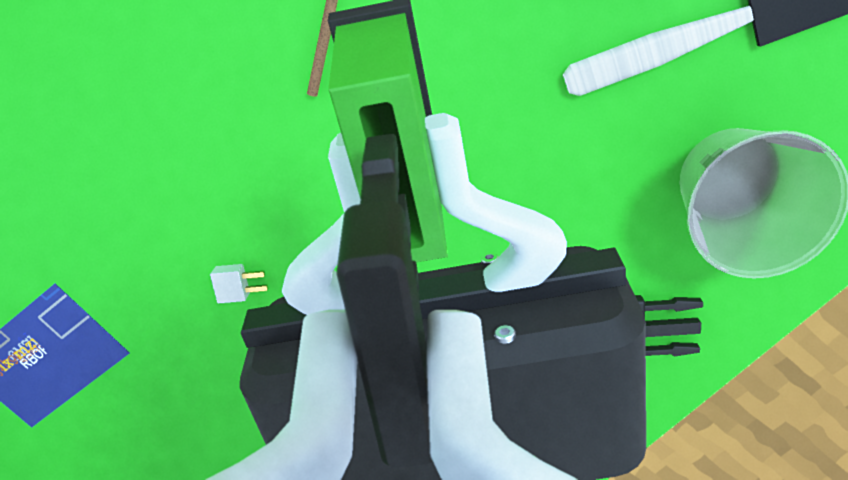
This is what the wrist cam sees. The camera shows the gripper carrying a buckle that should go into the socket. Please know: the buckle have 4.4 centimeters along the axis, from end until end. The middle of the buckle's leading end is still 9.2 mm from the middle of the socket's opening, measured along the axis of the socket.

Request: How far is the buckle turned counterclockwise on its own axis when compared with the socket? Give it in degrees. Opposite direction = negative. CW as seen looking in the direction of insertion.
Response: -3

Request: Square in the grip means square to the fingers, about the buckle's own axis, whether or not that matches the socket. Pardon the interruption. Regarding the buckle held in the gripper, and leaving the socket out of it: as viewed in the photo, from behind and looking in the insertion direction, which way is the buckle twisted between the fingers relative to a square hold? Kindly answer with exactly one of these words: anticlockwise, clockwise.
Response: anticlockwise

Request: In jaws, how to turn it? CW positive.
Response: +9°

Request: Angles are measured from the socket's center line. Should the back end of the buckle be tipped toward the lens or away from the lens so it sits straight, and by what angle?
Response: Away from the lens, 6°

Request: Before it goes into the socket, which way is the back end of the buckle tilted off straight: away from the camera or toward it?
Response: The back end is tilted 6° toward the camera.

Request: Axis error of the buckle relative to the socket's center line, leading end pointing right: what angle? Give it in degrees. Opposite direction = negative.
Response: +1

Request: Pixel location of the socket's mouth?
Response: (393, 182)

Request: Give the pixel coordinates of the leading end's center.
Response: (393, 209)

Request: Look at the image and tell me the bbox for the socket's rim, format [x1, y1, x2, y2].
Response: [357, 100, 425, 251]

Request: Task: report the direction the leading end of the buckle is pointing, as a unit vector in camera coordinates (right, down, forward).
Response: [-0.03, -0.54, 0.84]

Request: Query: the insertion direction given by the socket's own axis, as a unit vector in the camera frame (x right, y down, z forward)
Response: [-0.05, -0.62, 0.78]

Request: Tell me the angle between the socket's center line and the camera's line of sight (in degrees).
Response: 34

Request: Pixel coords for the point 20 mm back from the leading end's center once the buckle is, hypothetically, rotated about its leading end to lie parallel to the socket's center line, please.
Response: (395, 281)

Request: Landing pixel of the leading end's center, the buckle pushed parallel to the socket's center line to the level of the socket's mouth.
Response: (392, 182)
